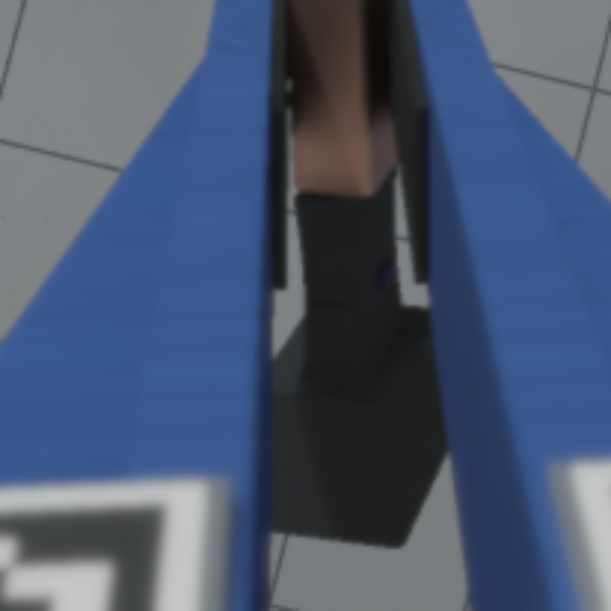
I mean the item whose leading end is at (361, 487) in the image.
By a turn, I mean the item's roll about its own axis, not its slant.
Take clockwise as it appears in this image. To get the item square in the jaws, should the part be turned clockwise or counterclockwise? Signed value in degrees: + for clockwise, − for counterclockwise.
-19
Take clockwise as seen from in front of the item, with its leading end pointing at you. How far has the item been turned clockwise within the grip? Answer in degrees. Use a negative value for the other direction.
-19
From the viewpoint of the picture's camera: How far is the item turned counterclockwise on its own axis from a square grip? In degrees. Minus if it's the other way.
-19
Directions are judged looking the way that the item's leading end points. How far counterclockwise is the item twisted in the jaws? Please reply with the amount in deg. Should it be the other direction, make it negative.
-19
